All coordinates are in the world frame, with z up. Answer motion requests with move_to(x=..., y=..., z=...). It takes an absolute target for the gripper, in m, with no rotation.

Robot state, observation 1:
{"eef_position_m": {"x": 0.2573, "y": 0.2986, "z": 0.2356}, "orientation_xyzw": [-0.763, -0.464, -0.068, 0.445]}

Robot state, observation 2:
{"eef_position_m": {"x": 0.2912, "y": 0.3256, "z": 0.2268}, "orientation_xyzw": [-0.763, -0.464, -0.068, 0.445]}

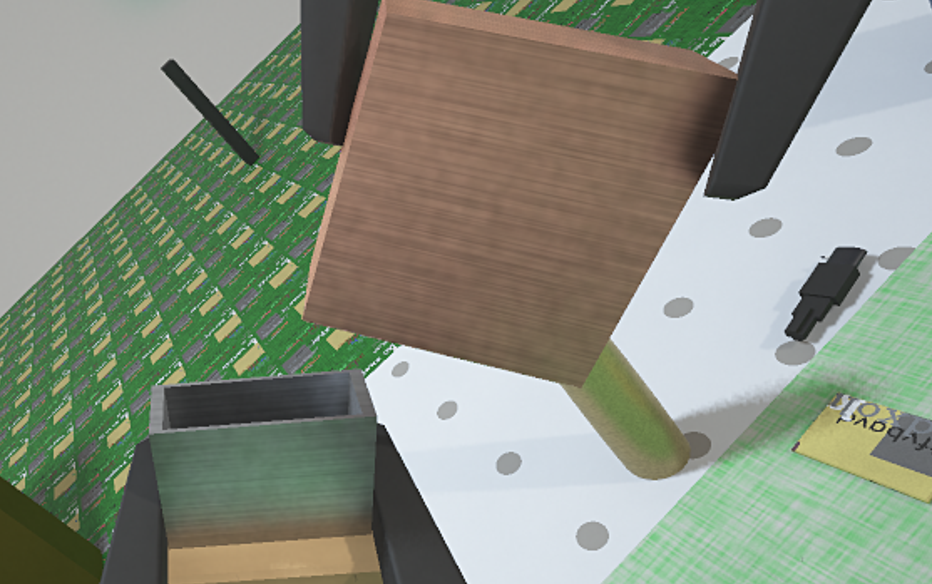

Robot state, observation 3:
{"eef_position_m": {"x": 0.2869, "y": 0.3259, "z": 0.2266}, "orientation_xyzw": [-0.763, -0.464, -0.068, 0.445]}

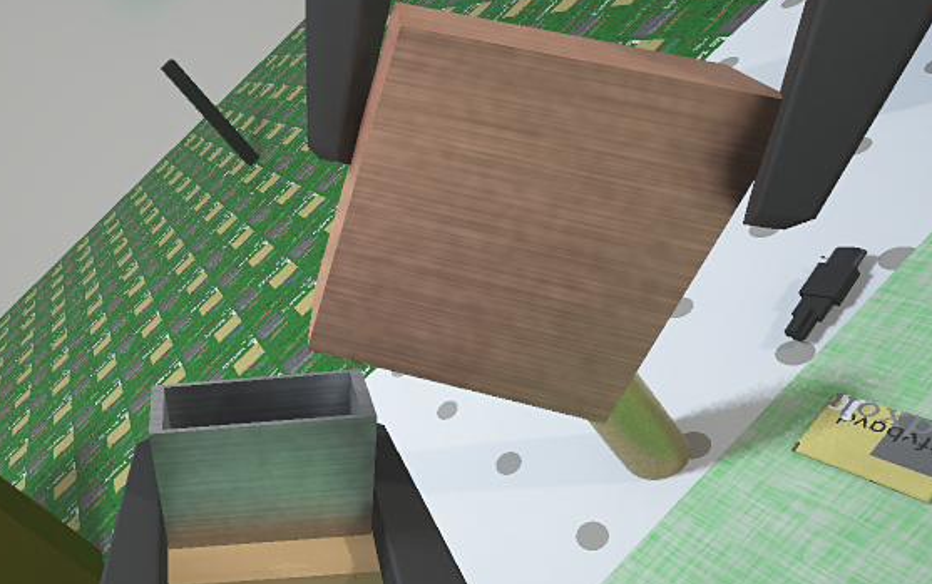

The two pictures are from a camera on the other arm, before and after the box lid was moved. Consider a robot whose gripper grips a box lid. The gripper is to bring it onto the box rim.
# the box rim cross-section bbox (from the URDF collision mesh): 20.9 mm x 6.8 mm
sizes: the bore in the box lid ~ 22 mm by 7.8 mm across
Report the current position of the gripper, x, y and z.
{"x": 0.2869, "y": 0.3259, "z": 0.2266}

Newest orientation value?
[-0.763, -0.464, -0.068, 0.445]

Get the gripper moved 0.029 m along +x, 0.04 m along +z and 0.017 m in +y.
move_to(x=0.3159, y=0.3429, z=0.2666)

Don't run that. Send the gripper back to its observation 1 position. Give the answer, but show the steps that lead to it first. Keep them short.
Now at {"x": 0.2869, "y": 0.3259, "z": 0.2266}
Move by {"x": -0.0296, "y": -0.0273, "z": 0.0090}
x: 0.2869 - 0.0296 = 0.2573
y: 0.3259 - 0.0273 = 0.2986
z: 0.2266 + 0.0090 = 0.2356
Answer: move_to(x=0.2573, y=0.2986, z=0.2356)
